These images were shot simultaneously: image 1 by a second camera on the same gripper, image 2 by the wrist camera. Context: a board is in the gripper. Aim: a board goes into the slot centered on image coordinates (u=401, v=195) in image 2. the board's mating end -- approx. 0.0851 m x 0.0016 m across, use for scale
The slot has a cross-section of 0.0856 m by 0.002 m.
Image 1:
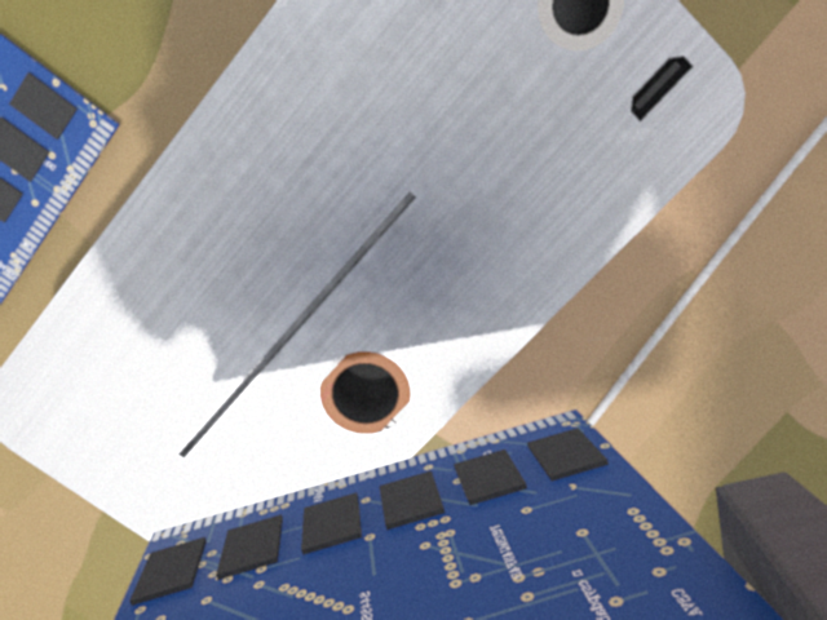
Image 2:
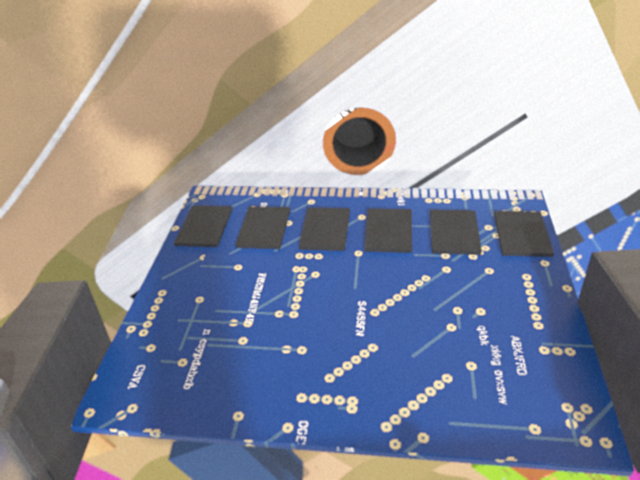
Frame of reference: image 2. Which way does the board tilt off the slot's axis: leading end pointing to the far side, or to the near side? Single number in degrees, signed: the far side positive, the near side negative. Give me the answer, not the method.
-3.2

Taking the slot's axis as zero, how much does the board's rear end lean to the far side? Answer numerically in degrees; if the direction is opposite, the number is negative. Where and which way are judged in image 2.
3.2

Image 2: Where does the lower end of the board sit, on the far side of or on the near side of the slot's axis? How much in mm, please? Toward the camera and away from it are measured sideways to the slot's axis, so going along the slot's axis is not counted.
24 mm to the near side

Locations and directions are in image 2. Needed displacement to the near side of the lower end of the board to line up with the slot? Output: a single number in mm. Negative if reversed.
-24

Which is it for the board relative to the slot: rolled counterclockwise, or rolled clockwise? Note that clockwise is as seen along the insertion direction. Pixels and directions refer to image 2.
clockwise

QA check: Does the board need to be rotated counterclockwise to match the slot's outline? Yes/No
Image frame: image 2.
Yes

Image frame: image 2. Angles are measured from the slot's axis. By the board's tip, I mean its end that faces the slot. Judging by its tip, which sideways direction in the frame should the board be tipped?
Left

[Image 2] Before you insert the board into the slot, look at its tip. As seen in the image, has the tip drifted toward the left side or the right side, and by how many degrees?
The right side, 8.5 degrees
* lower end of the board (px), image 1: [369, 472]
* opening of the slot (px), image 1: [289, 334]
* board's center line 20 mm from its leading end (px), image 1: [376, 525]
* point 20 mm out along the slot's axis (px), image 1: [273, 369]
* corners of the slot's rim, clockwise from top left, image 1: [404, 196], [411, 202], [187, 454], [181, 450]
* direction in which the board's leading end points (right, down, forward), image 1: [-0.12, -0.23, 0.97]
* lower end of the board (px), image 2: [359, 189]
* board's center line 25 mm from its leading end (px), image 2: [352, 257]
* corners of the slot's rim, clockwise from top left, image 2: [298, 258], [520, 115], [523, 120], [301, 261]
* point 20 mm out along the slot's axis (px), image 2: [410, 230]
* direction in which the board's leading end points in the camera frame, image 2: [0.12, -0.65, 0.75]
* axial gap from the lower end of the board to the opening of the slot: 31 mm
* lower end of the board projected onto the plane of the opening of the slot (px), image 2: [352, 135]
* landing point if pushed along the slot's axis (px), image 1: [376, 400]

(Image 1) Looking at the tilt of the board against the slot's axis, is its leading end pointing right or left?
left
